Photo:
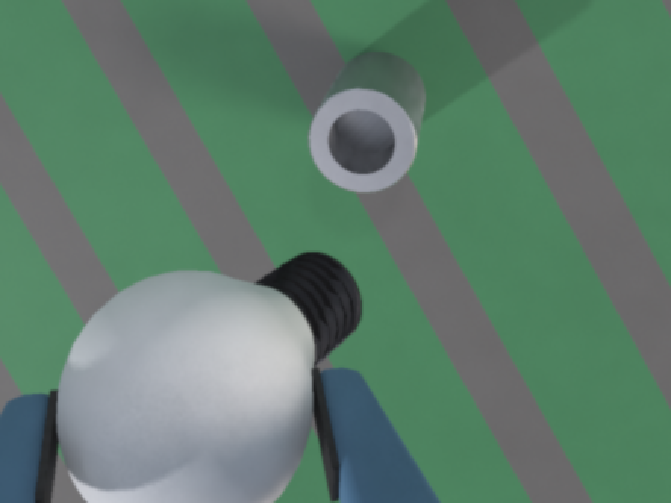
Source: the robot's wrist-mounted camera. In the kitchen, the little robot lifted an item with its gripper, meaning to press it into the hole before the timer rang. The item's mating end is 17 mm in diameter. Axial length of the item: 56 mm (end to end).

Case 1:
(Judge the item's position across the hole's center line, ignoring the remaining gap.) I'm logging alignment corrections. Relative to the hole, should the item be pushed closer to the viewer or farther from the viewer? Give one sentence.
It should be pushed farther from the viewer.
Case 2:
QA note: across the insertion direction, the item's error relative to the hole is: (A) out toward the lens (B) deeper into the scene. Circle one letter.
A
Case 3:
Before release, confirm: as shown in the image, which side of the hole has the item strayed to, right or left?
Right
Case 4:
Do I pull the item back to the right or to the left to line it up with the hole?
left
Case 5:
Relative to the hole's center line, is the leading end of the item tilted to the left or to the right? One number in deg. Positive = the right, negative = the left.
+20.5
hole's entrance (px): x=361, y=142
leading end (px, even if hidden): x=322, y=294
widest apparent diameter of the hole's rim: 68 px
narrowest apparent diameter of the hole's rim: 64 px
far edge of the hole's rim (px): x=350, y=171
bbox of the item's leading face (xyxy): [286, 252, 360, 335]
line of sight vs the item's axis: 39.7°
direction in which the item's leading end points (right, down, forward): [0.53, -0.15, 0.83]
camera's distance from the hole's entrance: 25.4 cm
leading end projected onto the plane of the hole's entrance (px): x=374, y=142
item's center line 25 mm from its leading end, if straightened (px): x=296, y=371
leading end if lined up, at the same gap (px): x=303, y=293
